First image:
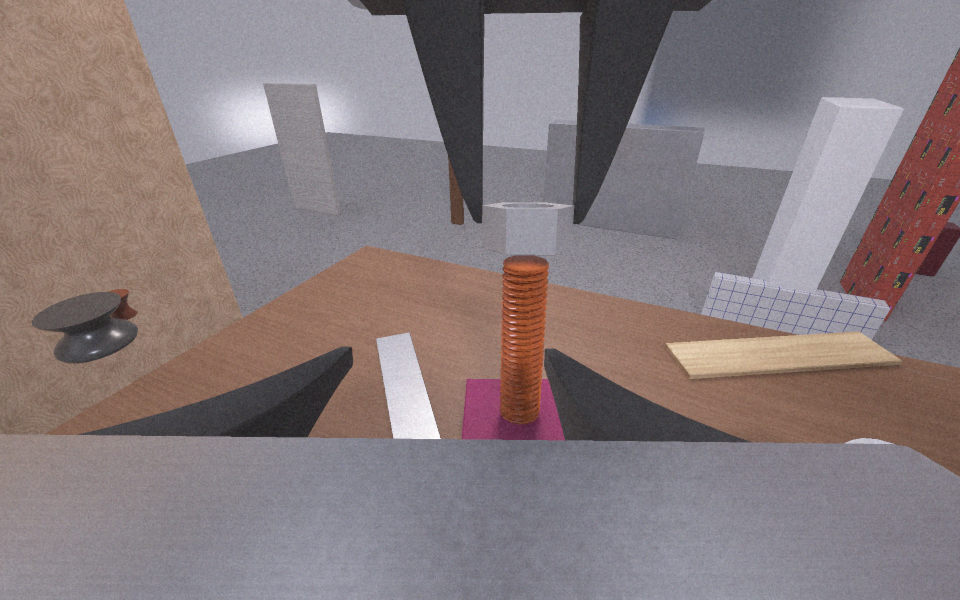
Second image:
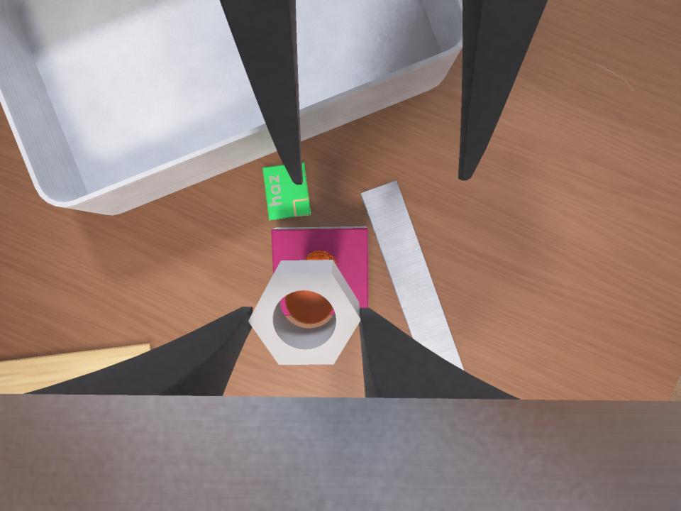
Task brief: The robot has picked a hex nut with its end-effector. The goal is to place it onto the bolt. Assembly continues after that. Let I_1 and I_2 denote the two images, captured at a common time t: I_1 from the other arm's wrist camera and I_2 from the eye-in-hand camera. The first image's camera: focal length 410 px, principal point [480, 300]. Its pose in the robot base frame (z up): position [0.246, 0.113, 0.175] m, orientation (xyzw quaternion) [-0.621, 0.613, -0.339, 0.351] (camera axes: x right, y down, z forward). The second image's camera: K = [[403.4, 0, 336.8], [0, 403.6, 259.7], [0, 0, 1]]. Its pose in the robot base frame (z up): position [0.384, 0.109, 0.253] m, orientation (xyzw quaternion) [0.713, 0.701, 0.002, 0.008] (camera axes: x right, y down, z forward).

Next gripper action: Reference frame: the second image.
Swing the hex nut's tail end 6° toward the top of the picture, pivoting on its leading end. Shift the hex nut 0.9 mm toward the bottom of the picture. Then slide it straight on.
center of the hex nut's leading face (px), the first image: [526, 247]
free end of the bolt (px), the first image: [525, 261]
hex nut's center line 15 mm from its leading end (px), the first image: [527, 210]
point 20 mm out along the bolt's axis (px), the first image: [527, 213]
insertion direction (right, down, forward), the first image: [0.01, 0.91, 0.40]
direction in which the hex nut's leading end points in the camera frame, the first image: [0.00, 0.95, 0.30]
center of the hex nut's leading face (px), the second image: [308, 302]
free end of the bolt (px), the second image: [309, 300]
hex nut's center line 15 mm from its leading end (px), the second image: [304, 318]
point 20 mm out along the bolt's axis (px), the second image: [305, 314]
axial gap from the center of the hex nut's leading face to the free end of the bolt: 6.2 mm
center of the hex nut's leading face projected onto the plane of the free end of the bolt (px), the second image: [309, 298]
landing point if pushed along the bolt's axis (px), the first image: [525, 262]
